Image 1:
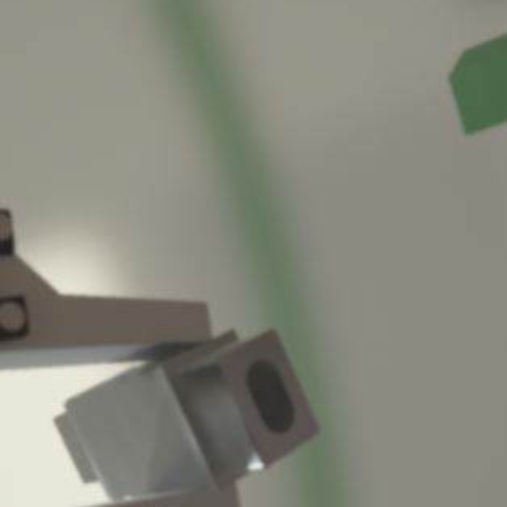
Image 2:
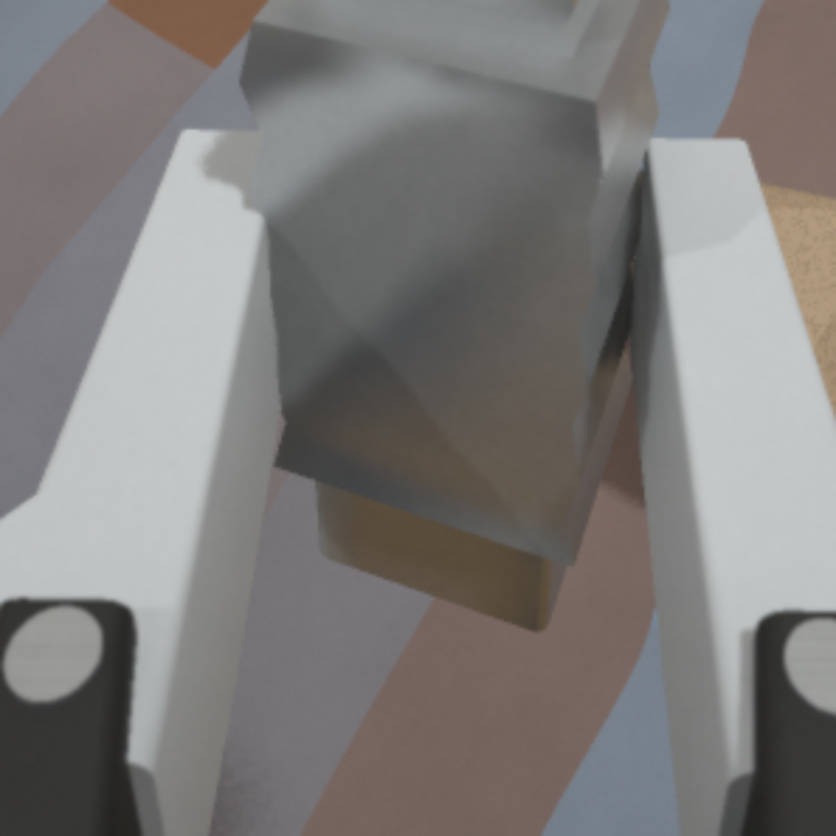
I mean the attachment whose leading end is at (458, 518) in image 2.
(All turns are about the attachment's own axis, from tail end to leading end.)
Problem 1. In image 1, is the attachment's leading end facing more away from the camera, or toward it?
toward

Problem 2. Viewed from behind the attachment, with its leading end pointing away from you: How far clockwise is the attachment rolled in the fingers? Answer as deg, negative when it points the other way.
19
